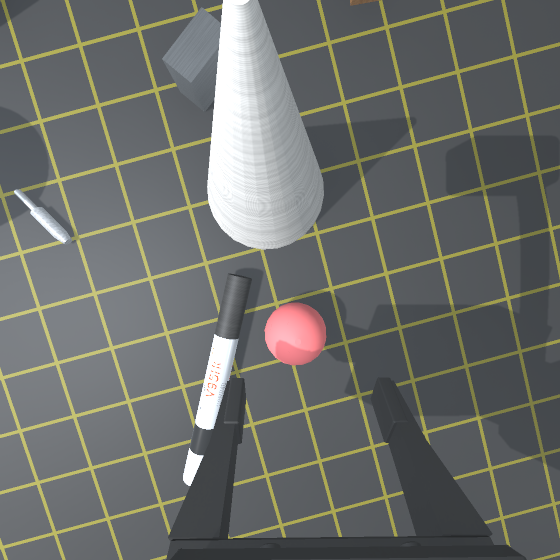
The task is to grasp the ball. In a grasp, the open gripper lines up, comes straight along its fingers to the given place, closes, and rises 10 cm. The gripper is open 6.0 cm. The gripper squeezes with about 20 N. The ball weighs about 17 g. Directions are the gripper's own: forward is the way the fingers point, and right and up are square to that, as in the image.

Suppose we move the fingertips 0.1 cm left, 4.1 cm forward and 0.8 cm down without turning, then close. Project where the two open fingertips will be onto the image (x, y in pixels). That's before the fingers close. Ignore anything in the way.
(251, 337) and (349, 337)

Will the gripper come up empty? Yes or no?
No
